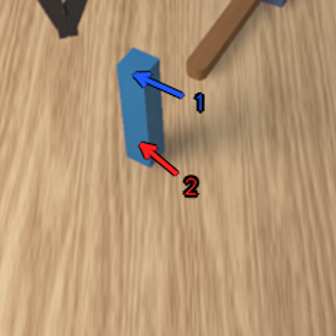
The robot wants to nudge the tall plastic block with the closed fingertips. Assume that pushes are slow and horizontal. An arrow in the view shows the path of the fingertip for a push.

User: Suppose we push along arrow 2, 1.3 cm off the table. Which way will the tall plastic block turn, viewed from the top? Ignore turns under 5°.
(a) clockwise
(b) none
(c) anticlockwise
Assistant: a
